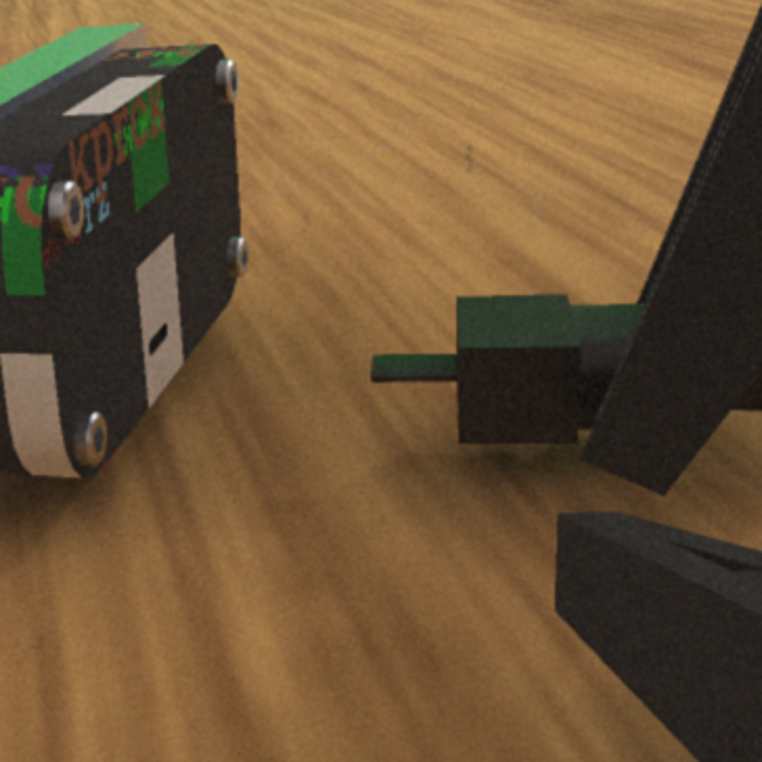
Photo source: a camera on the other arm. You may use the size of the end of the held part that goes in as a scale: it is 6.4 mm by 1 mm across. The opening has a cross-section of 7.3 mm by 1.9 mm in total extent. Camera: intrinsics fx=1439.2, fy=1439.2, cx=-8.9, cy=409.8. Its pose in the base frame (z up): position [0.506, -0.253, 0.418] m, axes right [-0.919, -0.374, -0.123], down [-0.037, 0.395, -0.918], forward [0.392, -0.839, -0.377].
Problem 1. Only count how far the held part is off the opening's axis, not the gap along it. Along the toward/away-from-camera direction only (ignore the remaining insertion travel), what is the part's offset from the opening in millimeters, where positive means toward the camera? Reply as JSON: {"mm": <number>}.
{"mm": 3.2}

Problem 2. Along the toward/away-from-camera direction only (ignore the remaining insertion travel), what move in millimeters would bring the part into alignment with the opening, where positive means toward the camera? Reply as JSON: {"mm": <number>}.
{"mm": -3.2}

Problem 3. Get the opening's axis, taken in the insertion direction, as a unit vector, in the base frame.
[1.00, -0.02, 0.00]

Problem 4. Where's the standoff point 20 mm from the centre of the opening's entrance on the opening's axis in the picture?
[333, 343]

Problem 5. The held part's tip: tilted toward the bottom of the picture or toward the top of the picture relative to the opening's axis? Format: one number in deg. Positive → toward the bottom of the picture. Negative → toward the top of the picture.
2.5

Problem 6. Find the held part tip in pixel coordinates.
[371, 368]

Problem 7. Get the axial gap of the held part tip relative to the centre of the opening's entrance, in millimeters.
24.8

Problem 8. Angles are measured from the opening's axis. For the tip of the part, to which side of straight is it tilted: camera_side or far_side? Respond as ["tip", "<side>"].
["tip", "camera_side"]

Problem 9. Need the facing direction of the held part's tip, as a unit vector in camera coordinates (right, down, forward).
[-0.96, 0.00, 0.29]

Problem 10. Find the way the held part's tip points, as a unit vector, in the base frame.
[0.99, 0.11, 0.00]

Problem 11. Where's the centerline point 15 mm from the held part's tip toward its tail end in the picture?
[521, 366]

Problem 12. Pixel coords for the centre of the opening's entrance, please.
[158, 338]

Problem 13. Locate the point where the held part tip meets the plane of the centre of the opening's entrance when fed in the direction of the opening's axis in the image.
[149, 361]

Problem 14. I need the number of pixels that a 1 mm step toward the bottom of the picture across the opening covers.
8.7

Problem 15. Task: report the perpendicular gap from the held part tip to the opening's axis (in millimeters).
4.1
